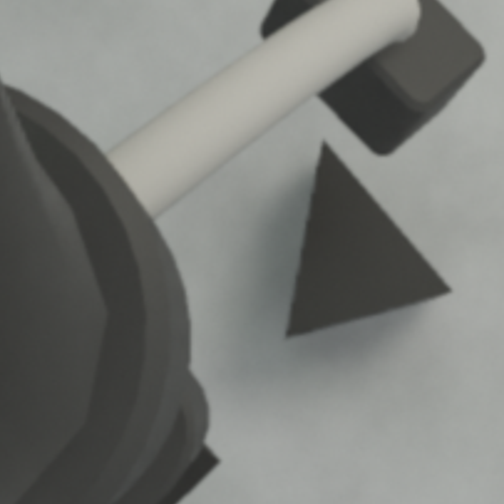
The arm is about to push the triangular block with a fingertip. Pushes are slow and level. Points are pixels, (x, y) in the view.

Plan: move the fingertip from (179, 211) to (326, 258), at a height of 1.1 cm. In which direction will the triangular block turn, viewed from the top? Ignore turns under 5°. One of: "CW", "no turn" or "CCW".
no turn
